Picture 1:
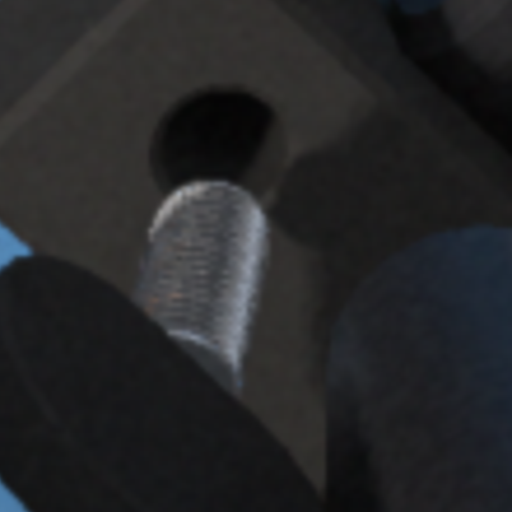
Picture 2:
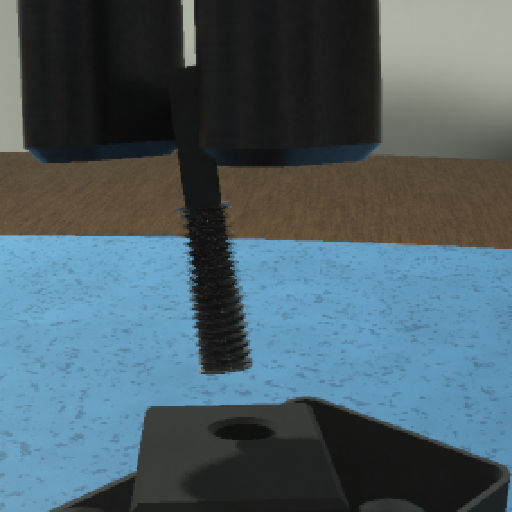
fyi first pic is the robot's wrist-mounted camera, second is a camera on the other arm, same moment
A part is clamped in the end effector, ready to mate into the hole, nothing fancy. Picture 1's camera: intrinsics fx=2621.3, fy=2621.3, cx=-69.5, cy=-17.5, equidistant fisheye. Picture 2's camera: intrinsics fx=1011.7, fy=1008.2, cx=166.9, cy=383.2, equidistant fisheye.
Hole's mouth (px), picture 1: (225,154)
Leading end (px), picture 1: (212,233)
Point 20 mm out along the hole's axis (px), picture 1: (257,319)
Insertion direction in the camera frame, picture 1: [0.03, -0.31, 0.95]
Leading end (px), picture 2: (226,369)
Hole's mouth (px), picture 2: (244,428)
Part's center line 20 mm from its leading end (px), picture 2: (200,182)
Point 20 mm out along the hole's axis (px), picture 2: (241,245)
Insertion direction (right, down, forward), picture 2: [0.03, 0.96, 0.27]
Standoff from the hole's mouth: 7 mm
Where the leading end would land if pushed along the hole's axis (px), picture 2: (227,429)
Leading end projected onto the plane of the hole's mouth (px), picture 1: (204,181)
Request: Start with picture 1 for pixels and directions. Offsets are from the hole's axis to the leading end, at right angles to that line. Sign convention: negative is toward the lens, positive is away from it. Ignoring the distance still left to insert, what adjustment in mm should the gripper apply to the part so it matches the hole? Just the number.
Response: -1
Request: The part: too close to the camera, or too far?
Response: Too far
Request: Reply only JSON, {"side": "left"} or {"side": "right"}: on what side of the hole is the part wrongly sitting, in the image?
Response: {"side": "left"}
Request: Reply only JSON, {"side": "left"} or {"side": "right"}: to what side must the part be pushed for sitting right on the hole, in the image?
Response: {"side": "right"}
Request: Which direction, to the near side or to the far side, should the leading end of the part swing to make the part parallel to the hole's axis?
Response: Near side
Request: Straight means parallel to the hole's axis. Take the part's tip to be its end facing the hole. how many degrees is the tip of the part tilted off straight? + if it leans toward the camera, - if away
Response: -2°
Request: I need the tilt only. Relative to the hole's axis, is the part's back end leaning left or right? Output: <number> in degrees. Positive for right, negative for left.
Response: -9
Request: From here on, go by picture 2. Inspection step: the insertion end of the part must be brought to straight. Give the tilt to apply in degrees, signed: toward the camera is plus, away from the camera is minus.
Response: -7°
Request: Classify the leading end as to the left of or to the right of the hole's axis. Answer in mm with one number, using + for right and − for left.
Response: -2
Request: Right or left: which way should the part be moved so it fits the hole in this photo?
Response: right
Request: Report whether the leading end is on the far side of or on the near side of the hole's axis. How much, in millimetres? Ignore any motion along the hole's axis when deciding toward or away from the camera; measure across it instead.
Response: 0 mm
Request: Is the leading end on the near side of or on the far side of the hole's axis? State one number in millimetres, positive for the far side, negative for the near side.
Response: 0
